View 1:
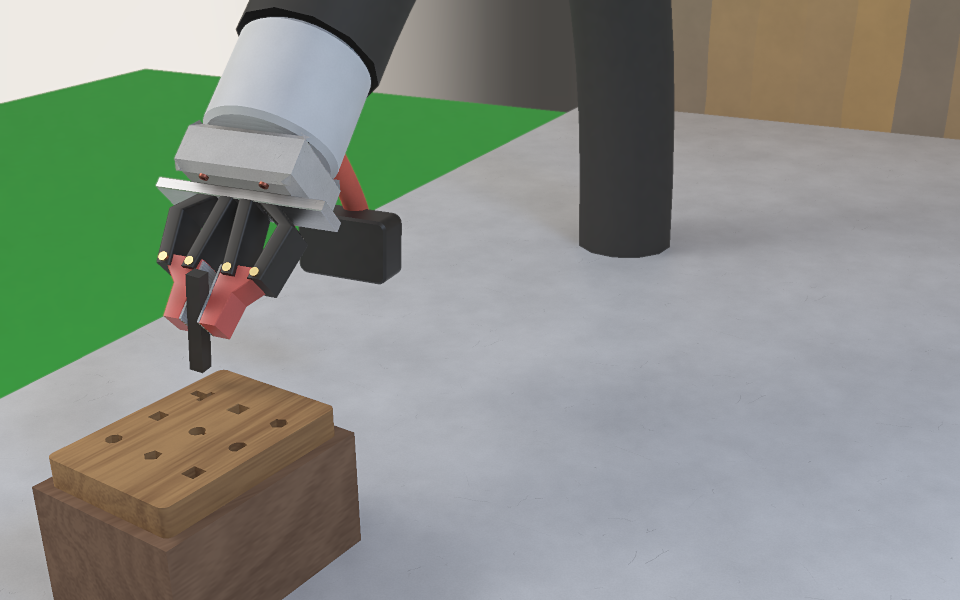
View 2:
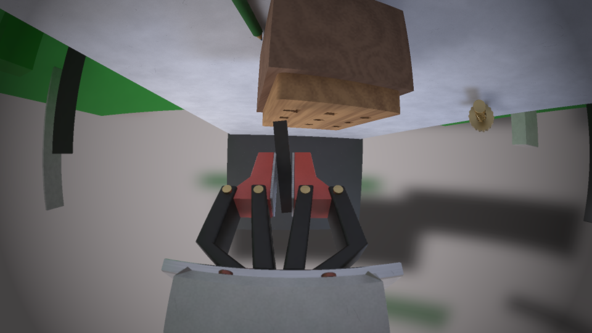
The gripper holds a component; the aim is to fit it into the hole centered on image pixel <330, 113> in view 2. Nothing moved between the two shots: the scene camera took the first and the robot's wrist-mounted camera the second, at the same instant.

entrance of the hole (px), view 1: (238, 408)
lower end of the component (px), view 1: (200, 368)
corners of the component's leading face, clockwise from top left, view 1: (189, 369), (198, 362), (211, 366), (202, 373)
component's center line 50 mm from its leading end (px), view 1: (196, 275)
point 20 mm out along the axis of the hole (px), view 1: (234, 370)
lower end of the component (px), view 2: (280, 121)
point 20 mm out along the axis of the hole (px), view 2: (330, 144)
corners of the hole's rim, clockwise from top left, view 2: (323, 114), (327, 112), (338, 113), (334, 115)
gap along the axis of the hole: 0.0086 m
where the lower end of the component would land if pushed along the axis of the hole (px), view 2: (280, 106)
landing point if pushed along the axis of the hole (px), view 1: (202, 383)
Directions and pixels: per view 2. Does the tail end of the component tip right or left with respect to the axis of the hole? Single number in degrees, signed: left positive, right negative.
-6
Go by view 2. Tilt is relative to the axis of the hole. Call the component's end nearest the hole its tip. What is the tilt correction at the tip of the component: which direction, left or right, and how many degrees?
Right, 6°
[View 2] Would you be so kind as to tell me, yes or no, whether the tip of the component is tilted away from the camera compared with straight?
No
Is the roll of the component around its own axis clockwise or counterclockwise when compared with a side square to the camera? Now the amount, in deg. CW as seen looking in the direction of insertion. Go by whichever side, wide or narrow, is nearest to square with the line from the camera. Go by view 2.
Can't tell exactly from this view: somewhere between 15 degrees clockwise and 21 degrees counterclockwise. A closer look or another angle would help.
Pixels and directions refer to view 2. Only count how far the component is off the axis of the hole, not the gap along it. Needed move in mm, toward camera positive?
-17.3 mm
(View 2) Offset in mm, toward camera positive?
17.3 mm
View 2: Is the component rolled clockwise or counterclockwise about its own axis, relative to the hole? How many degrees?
counterclockwise, 13 degrees
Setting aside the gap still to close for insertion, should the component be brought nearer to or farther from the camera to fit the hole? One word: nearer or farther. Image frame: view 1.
nearer
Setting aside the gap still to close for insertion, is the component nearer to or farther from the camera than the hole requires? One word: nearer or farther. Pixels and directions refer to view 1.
farther
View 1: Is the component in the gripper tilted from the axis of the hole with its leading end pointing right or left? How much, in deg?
left, 4 degrees
